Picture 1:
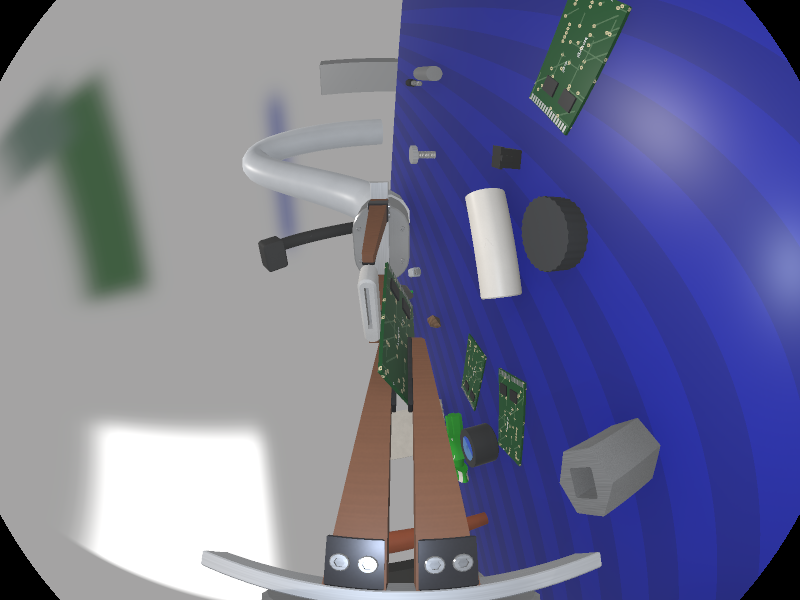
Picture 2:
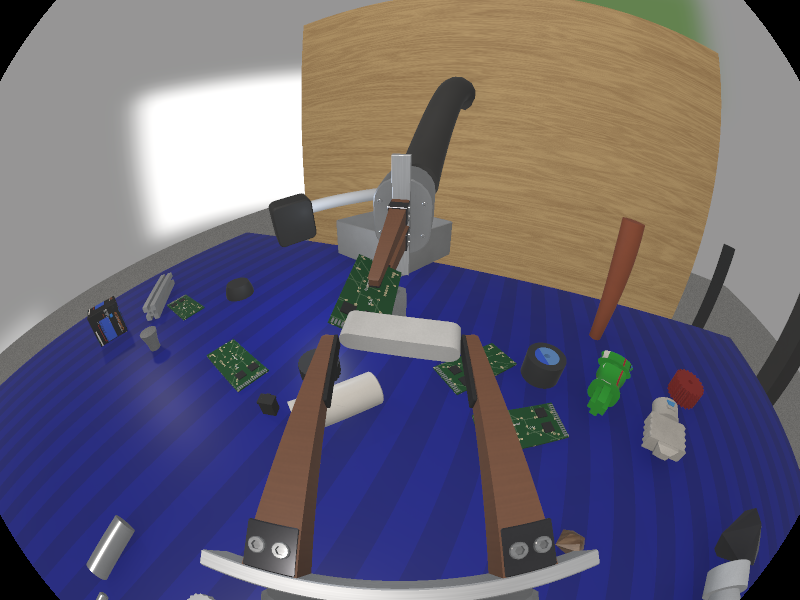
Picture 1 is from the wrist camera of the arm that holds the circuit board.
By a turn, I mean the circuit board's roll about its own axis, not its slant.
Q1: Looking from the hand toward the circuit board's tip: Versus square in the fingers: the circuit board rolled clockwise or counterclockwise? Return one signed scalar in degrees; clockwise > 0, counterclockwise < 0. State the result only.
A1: -24
